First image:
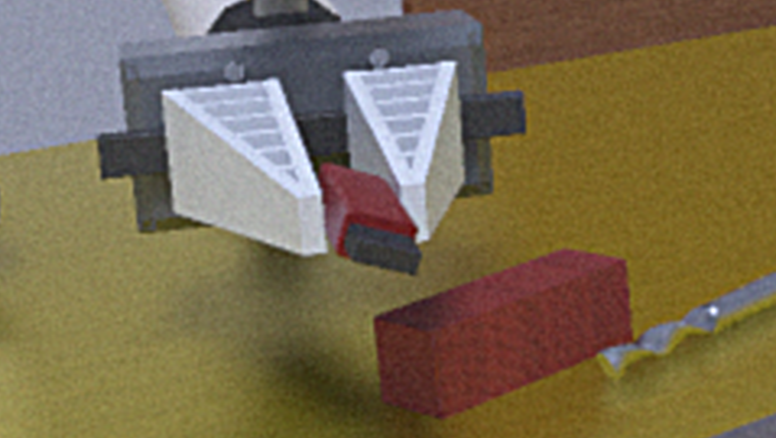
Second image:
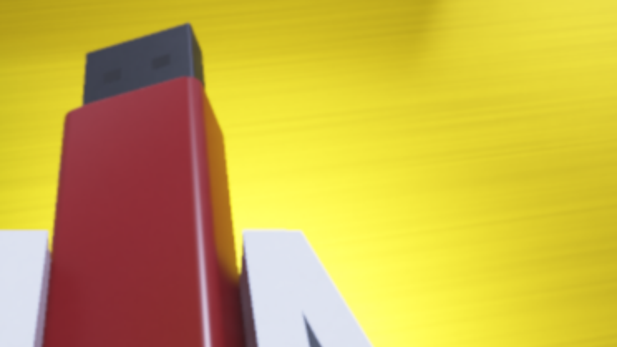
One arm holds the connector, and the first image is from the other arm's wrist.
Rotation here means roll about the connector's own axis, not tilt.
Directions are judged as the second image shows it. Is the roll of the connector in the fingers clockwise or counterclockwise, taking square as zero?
counterclockwise
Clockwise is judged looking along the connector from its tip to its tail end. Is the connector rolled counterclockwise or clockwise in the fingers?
clockwise
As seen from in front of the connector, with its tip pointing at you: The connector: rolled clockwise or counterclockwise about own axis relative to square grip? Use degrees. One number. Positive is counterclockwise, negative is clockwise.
-20
